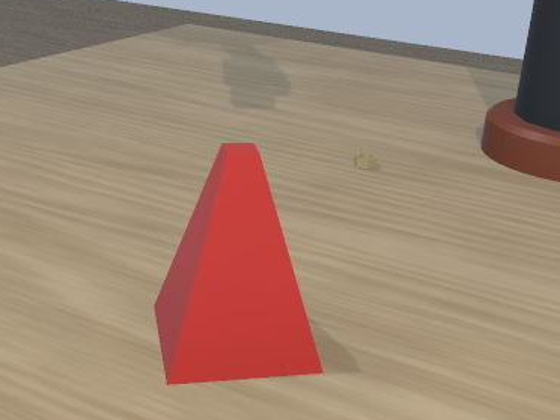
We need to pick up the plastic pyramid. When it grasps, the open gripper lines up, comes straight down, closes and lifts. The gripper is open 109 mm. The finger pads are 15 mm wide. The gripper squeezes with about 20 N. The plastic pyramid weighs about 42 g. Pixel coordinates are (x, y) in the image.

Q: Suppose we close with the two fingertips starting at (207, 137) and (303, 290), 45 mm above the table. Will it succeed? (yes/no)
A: yes
